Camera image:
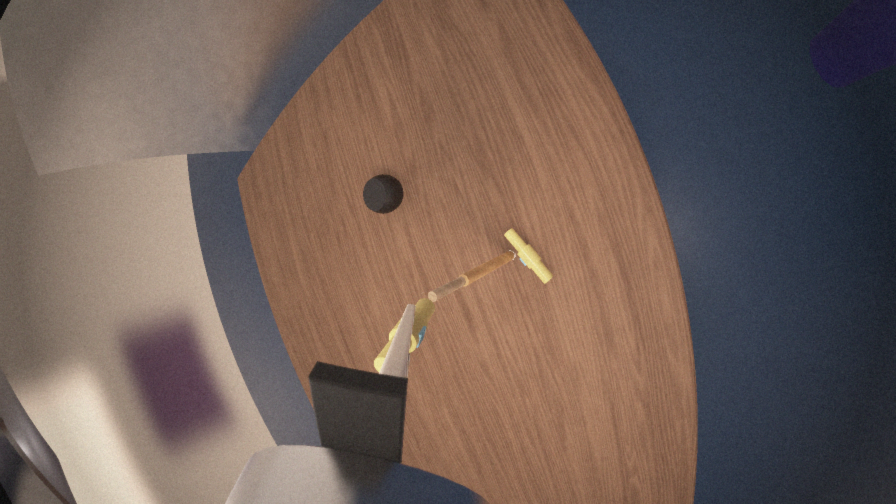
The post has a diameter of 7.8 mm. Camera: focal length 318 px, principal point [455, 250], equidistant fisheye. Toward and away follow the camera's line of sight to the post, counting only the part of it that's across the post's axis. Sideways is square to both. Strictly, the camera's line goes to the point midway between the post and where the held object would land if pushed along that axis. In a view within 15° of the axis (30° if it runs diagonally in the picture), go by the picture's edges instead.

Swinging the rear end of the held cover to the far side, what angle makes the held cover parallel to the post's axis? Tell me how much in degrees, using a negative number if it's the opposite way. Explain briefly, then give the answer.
Leading end at [426, 306]
20 mm back along its center line: [415, 321]
If it were straight, that would be at [406, 316]
The difference has a component of 4.6 px to the near side
At about 1.11 px/mm, that's 4.6 / 1.11 = 4.1 mm
Its rear end leans asin(4.1 / 20) = 12° that way, so its leading end points to the far side
=> +12
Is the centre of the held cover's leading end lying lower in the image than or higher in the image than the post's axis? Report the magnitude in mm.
4.1 mm lower
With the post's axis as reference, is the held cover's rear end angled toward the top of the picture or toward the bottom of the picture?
down
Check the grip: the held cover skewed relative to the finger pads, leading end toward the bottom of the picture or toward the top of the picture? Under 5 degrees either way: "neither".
neither
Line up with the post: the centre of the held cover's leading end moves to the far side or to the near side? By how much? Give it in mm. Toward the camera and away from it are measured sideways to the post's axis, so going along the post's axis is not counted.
4.0 mm to the far side
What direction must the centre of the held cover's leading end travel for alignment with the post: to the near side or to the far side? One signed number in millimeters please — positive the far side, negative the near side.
+4.0
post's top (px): [430, 297]
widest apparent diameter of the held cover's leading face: 19 px
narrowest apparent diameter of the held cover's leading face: 16 px
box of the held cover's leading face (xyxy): [417, 298, 435, 314]
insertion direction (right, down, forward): [0.53, -0.19, 0.83]
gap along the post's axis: 13.0 mm
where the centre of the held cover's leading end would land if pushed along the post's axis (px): [437, 300]
